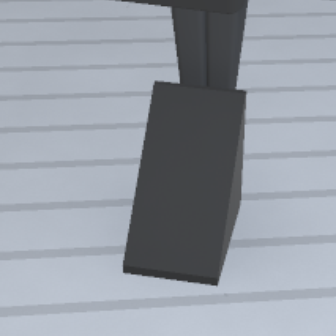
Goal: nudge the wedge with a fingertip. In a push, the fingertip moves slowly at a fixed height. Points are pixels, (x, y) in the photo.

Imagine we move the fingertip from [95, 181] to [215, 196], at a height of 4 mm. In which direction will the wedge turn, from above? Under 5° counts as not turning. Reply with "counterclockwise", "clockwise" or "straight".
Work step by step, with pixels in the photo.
In the photo, it goes mostly right.
The center of mass is at [189, 187]. Projected to the push's height, it's at [189, 214].
The push's line passes above the center of mass.
Pushing right, above the center of mass, turns it clockwise.
Answer: clockwise
